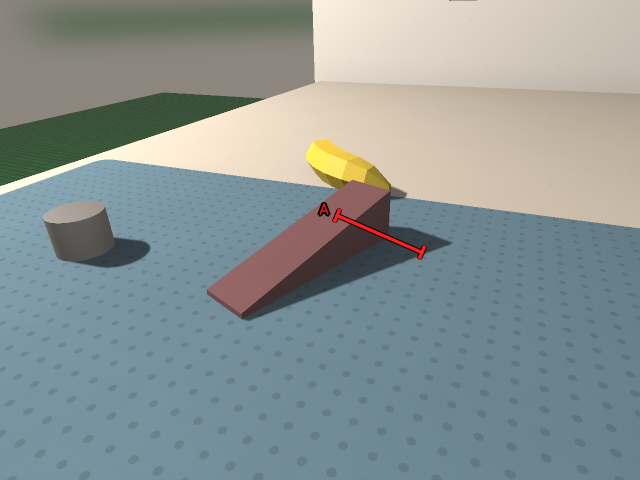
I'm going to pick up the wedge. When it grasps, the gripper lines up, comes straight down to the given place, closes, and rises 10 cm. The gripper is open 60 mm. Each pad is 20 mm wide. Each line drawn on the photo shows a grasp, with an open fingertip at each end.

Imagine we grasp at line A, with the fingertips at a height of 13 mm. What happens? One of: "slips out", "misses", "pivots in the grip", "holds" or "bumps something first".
bumps something first
